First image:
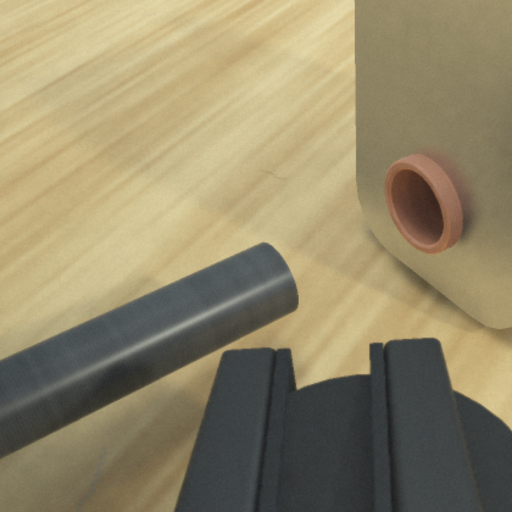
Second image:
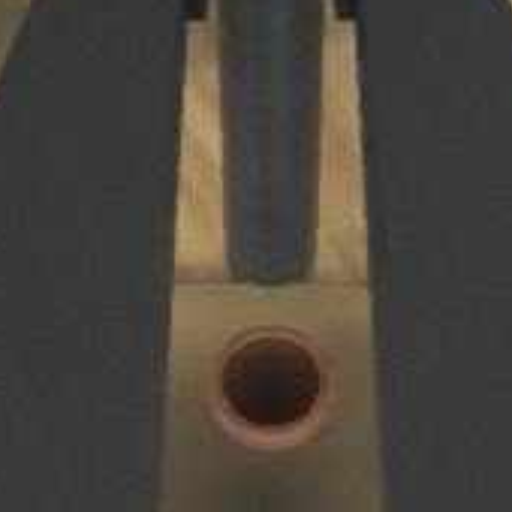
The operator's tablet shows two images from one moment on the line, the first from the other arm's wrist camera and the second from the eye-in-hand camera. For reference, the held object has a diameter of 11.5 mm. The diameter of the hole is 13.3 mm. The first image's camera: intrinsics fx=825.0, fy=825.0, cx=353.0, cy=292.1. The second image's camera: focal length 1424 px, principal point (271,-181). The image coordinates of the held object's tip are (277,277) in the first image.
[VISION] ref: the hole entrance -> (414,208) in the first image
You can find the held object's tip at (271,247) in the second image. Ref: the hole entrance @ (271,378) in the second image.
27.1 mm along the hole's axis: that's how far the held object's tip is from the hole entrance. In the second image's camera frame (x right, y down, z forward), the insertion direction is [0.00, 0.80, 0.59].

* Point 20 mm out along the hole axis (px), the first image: (315,255)
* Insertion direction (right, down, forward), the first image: [0.80, -0.41, 0.44]
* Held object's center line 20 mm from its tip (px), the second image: (271,138)
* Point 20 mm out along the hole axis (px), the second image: (271,287)
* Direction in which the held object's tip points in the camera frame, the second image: [0.00, 0.80, 0.59]
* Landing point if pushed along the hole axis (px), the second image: (271,373)
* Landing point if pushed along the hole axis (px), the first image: (414,211)
